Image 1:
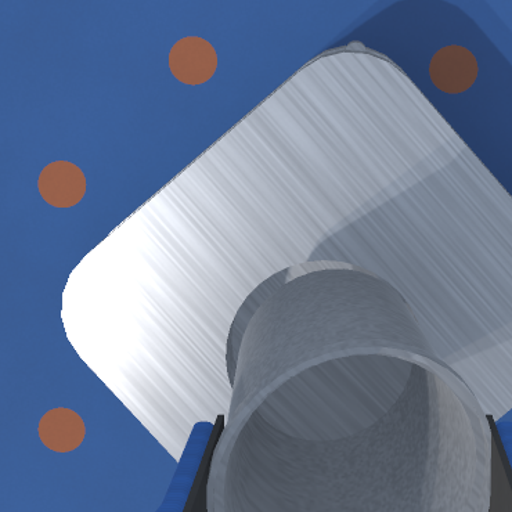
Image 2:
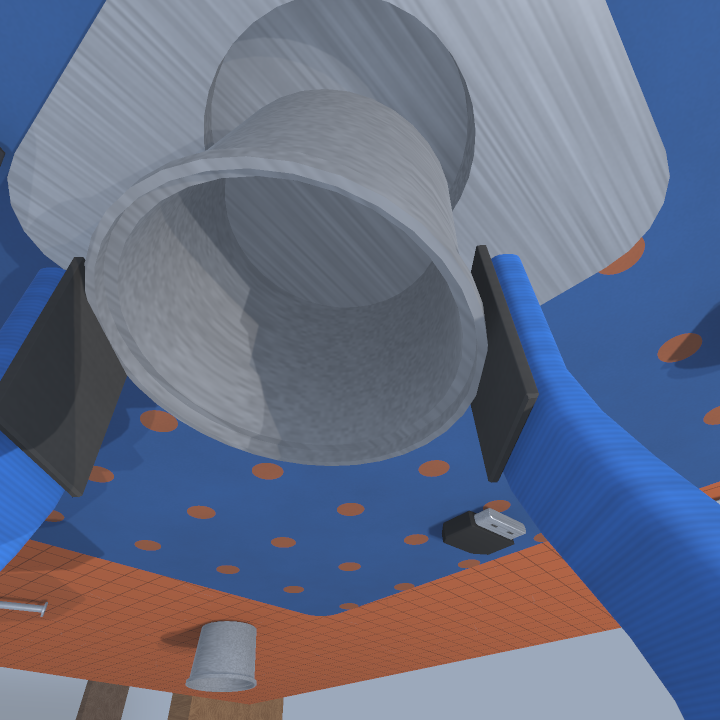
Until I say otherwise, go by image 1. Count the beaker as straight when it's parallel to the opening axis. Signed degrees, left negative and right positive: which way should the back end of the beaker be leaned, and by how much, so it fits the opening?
-10°
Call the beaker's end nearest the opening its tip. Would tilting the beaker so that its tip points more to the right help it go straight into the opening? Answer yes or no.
yes
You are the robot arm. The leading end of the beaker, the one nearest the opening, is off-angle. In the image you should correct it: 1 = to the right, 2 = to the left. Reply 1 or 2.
1
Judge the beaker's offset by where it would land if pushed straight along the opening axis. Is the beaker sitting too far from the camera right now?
No
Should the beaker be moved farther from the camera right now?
Yes
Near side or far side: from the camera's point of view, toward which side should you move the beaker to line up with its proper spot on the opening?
Far side
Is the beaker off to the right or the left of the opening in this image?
The right
